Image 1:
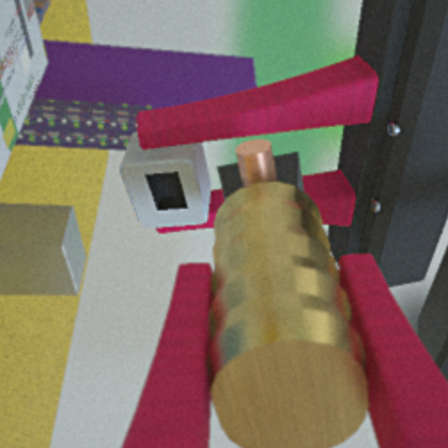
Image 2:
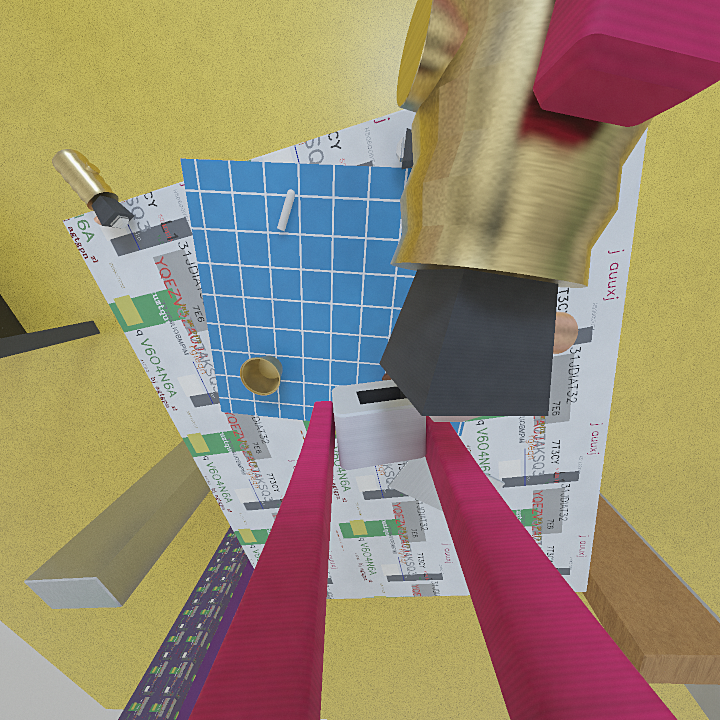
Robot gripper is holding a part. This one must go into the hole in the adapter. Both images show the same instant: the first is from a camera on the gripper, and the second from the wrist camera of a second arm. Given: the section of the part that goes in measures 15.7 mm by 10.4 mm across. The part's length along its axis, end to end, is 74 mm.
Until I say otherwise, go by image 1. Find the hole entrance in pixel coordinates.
x=167, y=191

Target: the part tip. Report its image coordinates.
x=262, y=184

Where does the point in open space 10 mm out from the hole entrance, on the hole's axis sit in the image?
x=162, y=212

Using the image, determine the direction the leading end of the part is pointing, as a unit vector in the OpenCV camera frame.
[-0.05, -0.50, 0.87]

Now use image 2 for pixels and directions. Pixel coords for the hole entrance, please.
x=381, y=394

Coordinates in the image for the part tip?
x=443, y=416

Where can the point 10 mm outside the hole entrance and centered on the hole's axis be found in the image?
x=379, y=366

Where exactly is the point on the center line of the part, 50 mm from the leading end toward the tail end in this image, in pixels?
x=517, y=128

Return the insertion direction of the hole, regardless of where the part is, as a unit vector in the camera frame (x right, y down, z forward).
[0.08, 0.96, 0.27]

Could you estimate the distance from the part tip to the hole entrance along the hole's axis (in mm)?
7.6 mm

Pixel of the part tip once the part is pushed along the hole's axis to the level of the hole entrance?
x=442, y=447

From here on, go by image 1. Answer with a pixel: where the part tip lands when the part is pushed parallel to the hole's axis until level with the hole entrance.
x=262, y=168

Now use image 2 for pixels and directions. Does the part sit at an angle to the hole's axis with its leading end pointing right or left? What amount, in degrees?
Left, 12 deg

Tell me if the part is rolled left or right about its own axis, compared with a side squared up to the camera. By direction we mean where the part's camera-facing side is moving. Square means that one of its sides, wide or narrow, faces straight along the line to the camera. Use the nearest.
Right

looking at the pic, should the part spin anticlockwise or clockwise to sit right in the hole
clockwise

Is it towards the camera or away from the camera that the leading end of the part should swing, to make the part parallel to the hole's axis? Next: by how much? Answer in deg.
0 deg

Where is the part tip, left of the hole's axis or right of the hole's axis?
Right

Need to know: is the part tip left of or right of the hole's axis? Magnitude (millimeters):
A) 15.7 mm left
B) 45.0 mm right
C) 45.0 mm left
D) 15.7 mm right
D

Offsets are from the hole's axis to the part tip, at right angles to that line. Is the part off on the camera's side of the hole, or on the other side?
the camera's side

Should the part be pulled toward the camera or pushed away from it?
pushed

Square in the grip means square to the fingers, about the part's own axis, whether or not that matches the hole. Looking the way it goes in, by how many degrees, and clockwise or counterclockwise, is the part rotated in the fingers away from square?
It's rotated 9° counterclockwise away from square.
